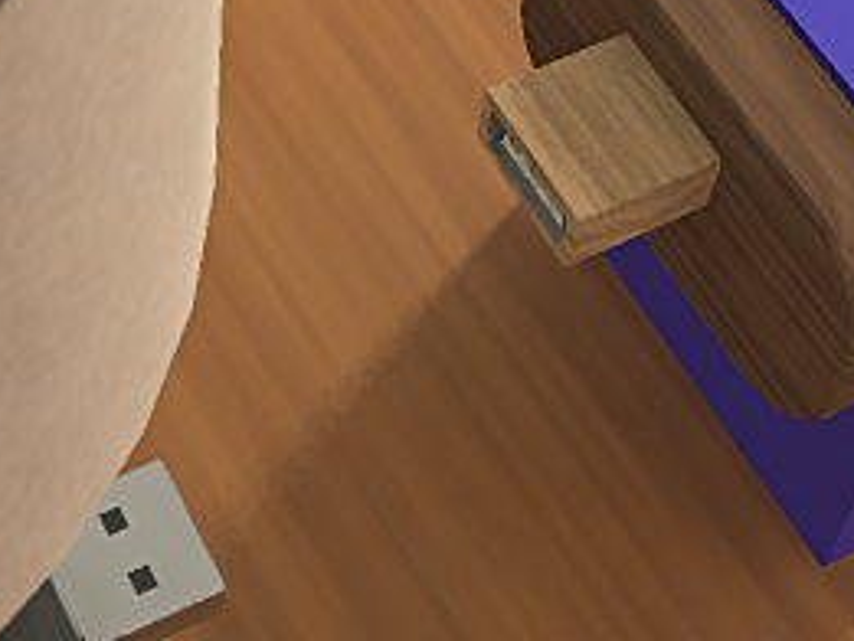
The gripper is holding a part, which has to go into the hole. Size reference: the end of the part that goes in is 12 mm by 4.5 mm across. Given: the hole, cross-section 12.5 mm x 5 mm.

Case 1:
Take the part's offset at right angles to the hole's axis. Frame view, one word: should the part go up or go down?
up
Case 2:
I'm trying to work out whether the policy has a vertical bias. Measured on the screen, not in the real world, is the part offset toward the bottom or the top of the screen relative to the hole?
Bottom
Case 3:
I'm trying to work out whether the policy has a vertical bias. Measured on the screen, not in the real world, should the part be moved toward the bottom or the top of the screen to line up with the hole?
Top
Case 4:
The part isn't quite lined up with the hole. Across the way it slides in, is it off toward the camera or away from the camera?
toward
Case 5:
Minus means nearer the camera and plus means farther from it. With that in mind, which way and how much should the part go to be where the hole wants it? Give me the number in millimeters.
+7 mm
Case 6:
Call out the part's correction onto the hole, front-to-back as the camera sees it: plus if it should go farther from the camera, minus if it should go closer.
+7 mm
